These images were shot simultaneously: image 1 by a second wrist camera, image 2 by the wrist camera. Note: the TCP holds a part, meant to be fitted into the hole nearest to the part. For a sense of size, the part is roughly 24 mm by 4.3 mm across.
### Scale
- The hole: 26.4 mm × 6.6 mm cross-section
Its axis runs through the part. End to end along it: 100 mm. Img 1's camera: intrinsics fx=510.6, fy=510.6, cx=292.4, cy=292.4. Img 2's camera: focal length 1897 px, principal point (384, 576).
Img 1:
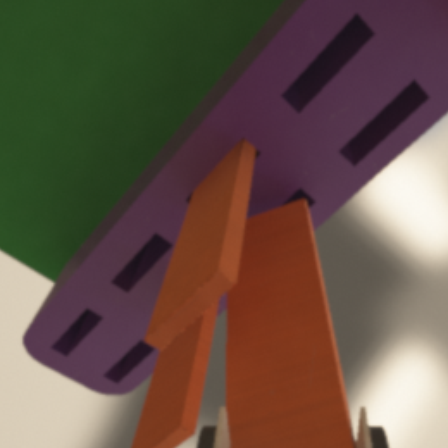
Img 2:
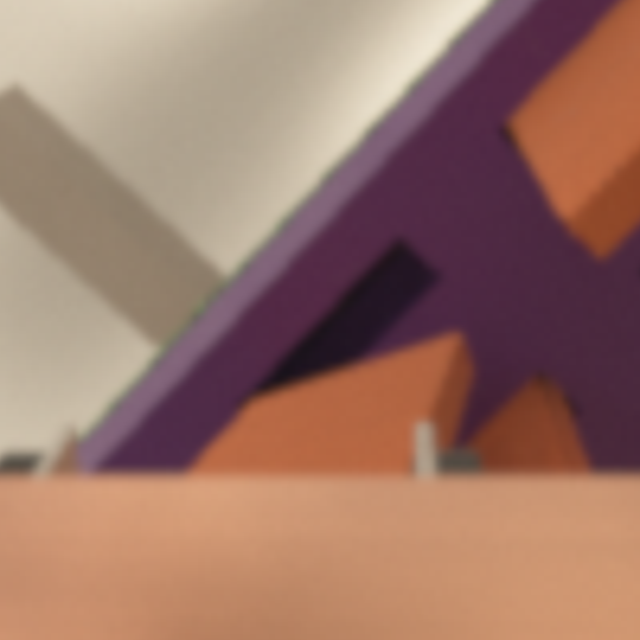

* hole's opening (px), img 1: (277, 223)
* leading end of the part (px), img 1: (267, 217)
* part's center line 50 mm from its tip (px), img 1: (279, 345)
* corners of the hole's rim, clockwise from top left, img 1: (241, 243), (300, 187), (316, 201), (257, 255)
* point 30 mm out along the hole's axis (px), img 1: (275, 282)
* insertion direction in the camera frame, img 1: [0.00, -0.61, 0.79]
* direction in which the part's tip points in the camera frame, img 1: [-0.09, -0.67, 0.73]
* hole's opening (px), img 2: (338, 342)
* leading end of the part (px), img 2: (362, 385)
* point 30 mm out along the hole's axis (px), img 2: (330, 412)
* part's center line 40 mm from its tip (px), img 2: (317, 457)
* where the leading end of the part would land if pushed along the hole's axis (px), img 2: (363, 377)
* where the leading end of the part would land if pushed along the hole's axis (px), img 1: (268, 211)
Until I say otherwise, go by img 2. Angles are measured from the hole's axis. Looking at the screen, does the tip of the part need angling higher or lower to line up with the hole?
Higher
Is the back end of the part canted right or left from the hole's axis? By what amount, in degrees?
left, 5°
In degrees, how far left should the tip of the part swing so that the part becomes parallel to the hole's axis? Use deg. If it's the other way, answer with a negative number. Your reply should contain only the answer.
+5
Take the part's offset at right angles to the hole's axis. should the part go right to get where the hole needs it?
no
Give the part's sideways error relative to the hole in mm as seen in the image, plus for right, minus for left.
+2.7 mm
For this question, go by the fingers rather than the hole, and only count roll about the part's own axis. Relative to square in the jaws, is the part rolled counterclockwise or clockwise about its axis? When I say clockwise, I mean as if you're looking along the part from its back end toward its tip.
counterclockwise
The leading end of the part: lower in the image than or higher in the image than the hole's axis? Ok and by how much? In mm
lower, 4.0 mm
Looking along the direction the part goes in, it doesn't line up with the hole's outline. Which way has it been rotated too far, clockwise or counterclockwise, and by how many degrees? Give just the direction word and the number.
clockwise 27
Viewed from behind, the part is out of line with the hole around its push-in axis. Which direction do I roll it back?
Counterclockwise
